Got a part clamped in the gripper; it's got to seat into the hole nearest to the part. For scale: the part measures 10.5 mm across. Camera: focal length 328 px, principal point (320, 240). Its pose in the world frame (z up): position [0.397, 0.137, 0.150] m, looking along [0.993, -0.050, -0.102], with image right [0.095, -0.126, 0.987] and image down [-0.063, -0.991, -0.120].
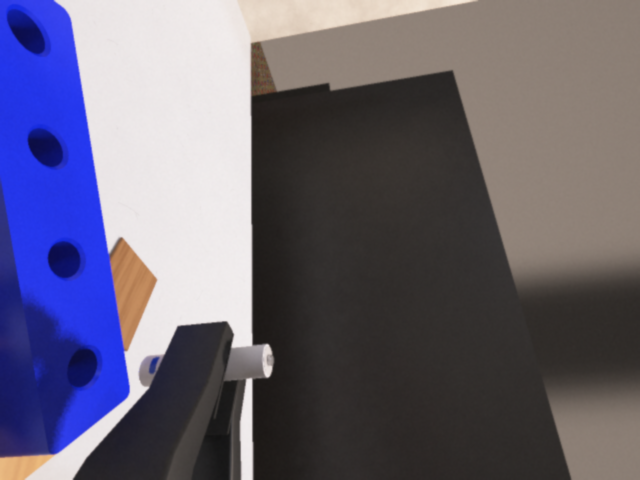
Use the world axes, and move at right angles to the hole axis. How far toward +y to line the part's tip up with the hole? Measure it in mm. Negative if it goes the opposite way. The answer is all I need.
3.8
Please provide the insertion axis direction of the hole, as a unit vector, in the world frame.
[0.00, 0.00, -1.00]
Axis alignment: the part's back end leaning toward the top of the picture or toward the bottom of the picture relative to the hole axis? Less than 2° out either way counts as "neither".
neither
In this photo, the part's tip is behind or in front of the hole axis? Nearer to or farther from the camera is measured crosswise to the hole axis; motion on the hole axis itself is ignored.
Behind
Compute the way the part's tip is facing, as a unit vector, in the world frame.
[0.00, 0.00, -1.00]
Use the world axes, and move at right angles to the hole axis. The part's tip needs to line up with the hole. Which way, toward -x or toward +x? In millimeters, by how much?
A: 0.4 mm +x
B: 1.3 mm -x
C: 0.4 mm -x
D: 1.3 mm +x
B
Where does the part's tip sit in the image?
(147, 371)
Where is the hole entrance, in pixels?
(85, 367)
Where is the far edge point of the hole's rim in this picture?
(99, 366)
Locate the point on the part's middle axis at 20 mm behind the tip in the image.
(201, 366)
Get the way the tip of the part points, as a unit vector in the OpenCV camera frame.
[-0.99, 0.12, 0.11]
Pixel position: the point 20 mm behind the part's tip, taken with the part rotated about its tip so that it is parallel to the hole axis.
(201, 366)
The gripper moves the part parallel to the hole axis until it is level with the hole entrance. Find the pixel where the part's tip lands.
(90, 375)
